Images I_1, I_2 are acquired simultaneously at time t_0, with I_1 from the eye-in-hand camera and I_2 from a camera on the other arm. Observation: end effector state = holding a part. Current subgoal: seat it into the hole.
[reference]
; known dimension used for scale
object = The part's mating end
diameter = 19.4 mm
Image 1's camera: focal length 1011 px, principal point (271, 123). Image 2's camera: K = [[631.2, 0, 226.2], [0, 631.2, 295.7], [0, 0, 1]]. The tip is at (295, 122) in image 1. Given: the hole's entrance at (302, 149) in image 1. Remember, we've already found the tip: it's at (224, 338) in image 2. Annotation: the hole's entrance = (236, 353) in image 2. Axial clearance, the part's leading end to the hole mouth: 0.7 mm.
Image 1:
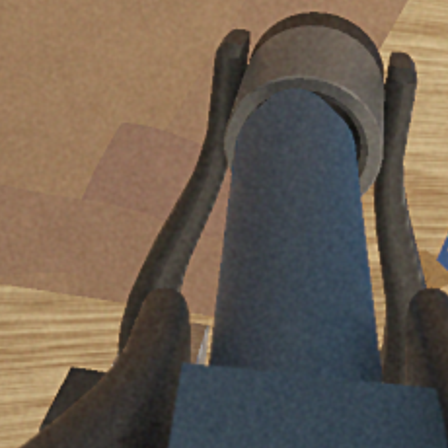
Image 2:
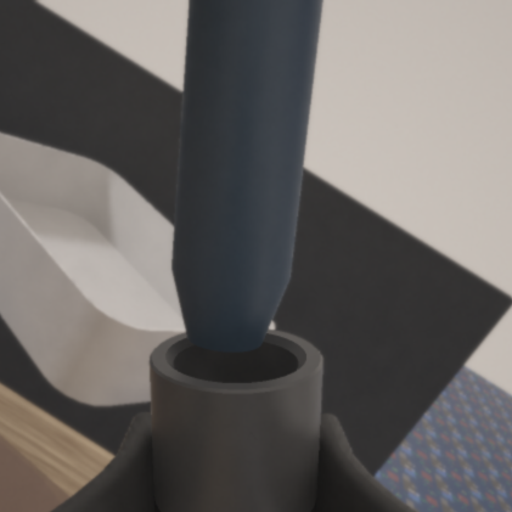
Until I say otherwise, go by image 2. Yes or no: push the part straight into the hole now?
No. Tilt the part's tail end 5° left, pivoting on its tip. Move the part 1.9 mm right and 5.3 mm to the near side. Then push it straight in.
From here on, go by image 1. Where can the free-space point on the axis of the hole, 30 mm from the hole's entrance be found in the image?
(286, 241)
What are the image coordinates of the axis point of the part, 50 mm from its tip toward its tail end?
(294, 292)
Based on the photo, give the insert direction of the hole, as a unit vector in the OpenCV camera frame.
[0.11, -0.43, 0.90]
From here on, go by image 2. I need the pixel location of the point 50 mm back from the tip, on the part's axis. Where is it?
(254, 16)
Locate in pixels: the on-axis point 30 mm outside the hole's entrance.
(237, 163)
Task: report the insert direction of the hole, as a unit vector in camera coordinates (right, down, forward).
[0.00, 0.96, 0.29]
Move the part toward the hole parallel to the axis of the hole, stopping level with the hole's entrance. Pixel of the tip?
(224, 342)
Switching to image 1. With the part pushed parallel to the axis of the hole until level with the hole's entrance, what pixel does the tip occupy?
(295, 121)
